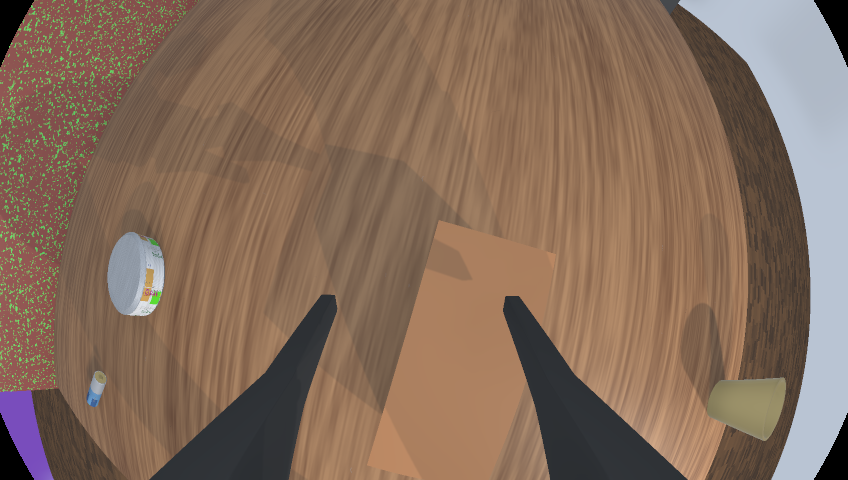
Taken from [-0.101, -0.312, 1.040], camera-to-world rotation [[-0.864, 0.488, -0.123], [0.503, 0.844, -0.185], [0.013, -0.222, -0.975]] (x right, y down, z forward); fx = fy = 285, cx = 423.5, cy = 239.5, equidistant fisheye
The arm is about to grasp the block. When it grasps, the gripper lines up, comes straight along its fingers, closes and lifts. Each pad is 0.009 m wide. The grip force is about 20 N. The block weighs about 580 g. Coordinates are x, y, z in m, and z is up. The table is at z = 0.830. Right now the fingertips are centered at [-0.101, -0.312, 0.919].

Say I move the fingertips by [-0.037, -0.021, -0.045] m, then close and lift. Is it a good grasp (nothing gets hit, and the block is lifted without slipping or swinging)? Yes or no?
No
